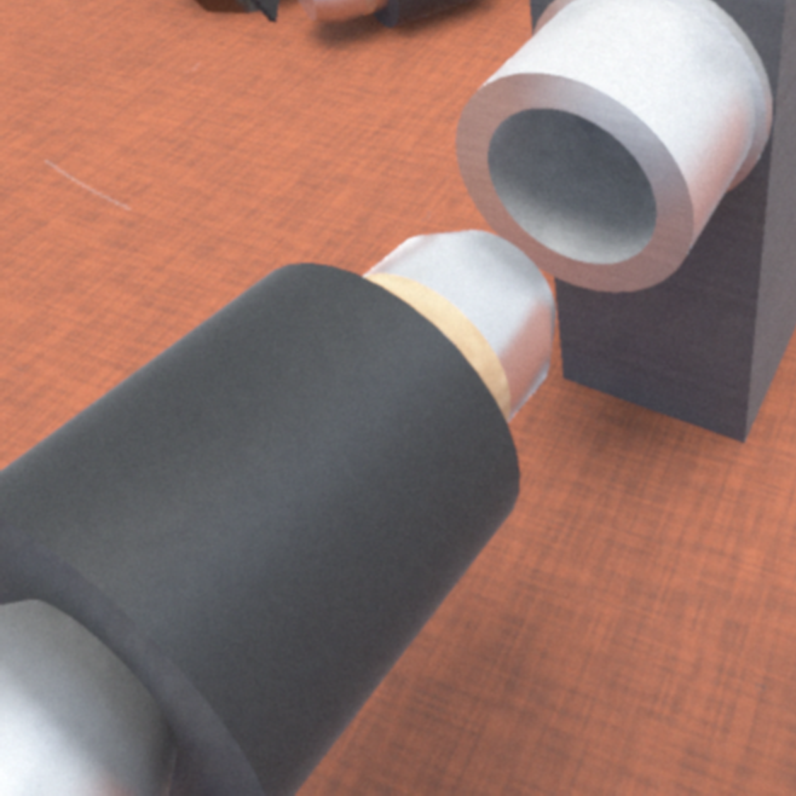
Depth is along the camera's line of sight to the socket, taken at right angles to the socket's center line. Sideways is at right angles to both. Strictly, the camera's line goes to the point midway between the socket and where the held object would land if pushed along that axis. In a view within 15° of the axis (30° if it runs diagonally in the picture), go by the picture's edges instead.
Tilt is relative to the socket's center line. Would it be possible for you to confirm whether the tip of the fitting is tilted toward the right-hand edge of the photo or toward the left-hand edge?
It is tilted toward the right-hand edge.

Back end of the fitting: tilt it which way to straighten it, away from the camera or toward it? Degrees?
Away from the camera, 3°

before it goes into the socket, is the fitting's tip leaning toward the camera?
no

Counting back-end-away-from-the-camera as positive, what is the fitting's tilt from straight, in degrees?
-3 degrees

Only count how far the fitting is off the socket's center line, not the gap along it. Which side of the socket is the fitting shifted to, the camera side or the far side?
The far side, 7 mm.
